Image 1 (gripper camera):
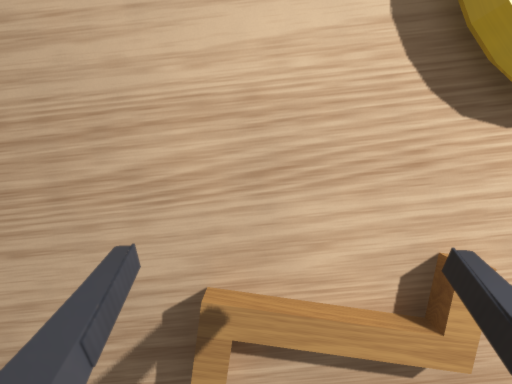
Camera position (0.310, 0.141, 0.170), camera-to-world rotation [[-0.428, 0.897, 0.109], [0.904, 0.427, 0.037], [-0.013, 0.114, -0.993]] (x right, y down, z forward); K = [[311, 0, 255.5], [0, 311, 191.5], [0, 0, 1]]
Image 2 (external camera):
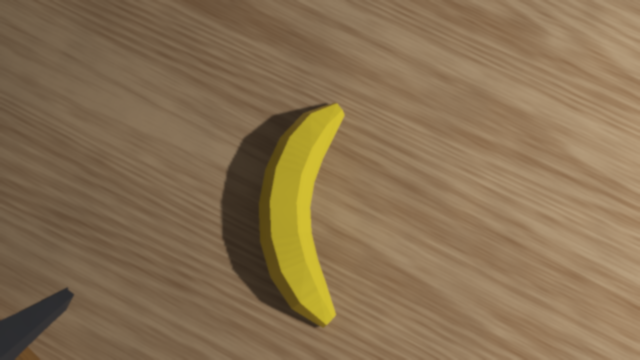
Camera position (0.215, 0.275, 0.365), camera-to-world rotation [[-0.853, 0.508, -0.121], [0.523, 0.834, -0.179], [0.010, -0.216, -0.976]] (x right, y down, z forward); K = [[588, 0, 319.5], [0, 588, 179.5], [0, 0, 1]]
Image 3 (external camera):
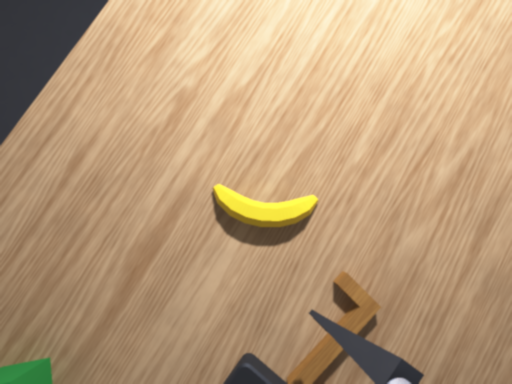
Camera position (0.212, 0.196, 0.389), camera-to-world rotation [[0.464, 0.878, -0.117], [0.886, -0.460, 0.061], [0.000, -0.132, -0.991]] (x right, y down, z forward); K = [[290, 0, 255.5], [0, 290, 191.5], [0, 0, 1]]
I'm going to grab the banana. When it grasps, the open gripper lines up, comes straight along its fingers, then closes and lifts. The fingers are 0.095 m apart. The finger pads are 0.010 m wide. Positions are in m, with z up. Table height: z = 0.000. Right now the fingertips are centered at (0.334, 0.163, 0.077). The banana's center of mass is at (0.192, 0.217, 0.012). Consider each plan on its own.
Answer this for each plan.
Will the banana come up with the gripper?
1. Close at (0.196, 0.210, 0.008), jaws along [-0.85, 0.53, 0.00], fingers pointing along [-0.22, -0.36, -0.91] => Yes
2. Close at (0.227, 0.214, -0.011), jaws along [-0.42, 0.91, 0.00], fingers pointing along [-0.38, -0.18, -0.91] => No
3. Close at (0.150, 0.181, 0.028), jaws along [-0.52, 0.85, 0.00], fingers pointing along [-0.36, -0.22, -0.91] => No
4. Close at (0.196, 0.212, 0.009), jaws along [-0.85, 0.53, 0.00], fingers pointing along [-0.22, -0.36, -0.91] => Yes
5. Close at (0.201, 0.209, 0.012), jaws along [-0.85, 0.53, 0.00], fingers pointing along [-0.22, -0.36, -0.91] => Yes
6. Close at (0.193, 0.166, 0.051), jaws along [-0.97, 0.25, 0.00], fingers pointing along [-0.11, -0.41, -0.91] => No
